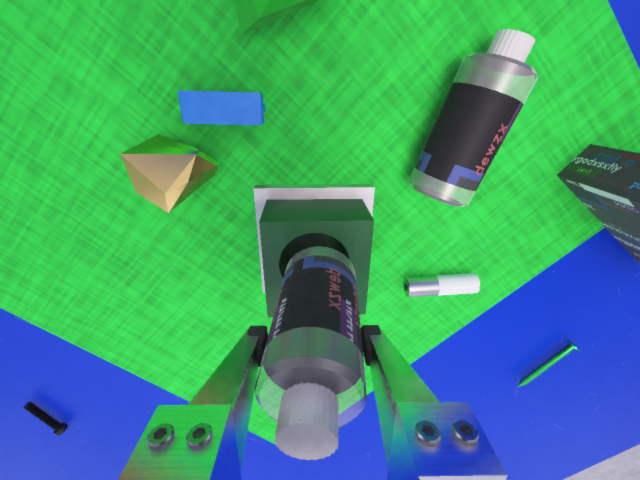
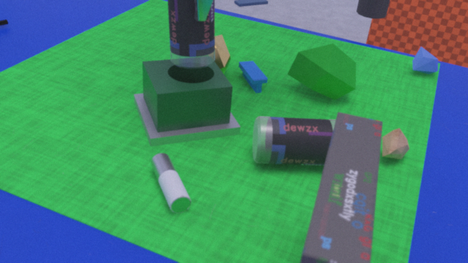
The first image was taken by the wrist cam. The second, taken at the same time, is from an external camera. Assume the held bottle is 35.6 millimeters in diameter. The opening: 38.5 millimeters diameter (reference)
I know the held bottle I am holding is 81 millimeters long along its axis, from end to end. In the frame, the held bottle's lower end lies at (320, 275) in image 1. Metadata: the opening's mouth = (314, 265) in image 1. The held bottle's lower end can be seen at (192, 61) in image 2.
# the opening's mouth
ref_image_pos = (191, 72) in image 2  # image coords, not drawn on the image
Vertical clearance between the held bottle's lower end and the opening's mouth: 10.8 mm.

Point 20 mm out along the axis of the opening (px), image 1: (316, 286)
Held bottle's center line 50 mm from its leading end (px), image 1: (313, 352)
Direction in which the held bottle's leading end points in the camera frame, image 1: [0.05, -0.47, 0.88]
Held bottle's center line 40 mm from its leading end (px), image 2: (191, 12)
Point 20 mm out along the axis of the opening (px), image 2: (191, 49)
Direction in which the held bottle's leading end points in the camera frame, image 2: [-0.01, 0.88, 0.48]
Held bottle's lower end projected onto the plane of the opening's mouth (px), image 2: (192, 73)
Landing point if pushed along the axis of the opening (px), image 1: (319, 264)
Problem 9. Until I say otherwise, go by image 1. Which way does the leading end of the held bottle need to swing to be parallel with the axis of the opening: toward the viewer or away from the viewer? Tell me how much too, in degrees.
Away, 1°
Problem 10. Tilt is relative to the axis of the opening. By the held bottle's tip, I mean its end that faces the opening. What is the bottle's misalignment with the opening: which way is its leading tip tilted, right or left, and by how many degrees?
Right, 6 degrees
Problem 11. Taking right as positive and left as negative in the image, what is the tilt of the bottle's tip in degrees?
6°
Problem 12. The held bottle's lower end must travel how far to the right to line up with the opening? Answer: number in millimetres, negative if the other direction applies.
-3
